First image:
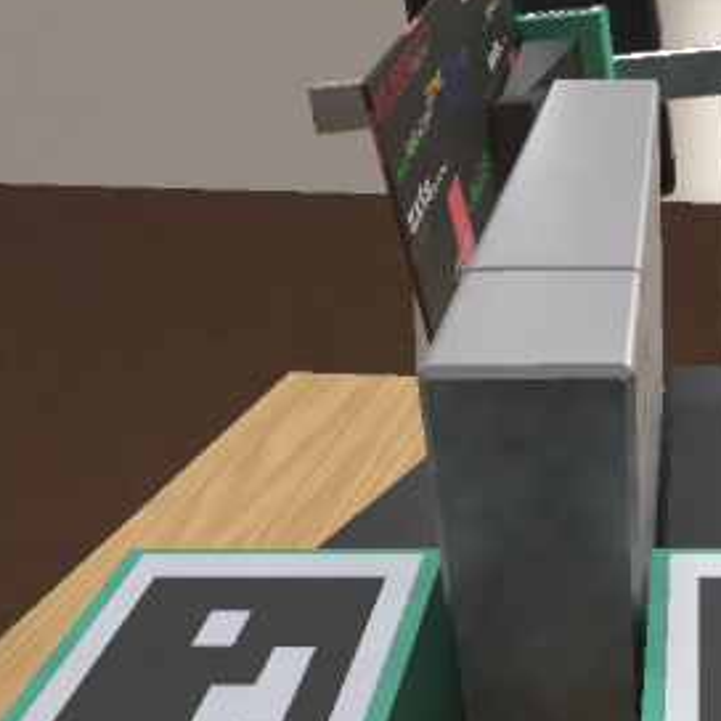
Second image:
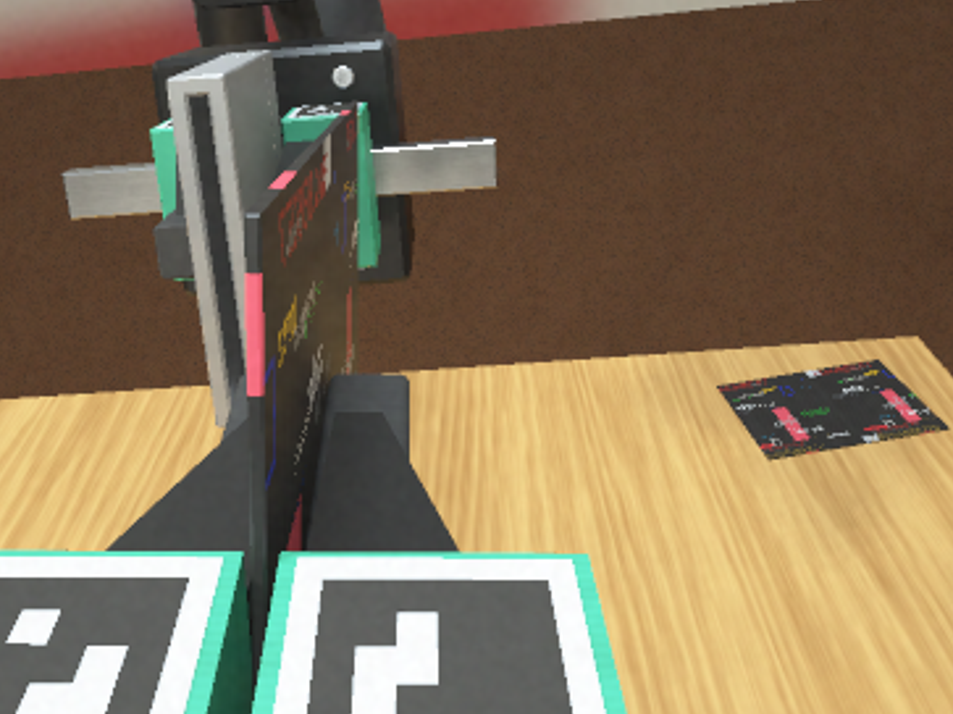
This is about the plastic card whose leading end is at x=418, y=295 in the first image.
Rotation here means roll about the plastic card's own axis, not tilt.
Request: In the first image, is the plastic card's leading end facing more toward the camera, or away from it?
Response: toward
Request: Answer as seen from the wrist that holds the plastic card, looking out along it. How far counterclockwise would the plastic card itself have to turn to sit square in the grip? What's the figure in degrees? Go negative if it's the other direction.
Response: 0
